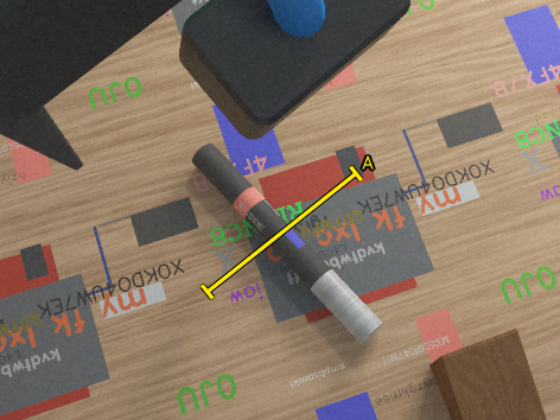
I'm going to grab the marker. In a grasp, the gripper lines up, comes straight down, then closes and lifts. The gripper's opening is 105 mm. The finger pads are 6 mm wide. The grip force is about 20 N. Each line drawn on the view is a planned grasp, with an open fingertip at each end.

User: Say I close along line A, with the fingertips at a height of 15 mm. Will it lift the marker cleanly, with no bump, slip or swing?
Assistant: No
